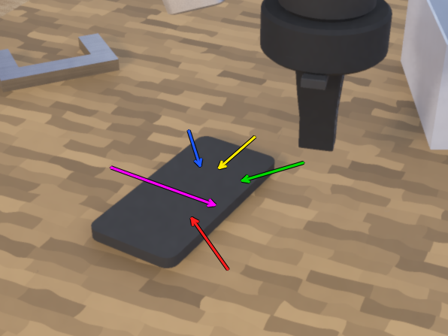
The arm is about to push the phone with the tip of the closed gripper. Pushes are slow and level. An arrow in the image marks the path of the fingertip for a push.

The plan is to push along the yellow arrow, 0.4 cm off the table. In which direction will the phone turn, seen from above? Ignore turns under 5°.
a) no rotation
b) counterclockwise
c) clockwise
a
